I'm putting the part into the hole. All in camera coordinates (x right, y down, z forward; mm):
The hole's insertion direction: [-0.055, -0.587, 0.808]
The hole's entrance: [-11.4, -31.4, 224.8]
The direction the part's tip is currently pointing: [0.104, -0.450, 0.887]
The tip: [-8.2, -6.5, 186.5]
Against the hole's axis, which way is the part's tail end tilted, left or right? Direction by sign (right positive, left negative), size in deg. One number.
-9.1
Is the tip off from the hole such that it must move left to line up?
yes
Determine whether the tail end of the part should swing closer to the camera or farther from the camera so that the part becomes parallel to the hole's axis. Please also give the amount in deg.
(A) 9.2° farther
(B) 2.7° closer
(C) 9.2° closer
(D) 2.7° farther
A
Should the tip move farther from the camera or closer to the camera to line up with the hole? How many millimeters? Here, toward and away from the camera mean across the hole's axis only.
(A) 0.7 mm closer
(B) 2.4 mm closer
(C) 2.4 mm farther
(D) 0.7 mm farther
C
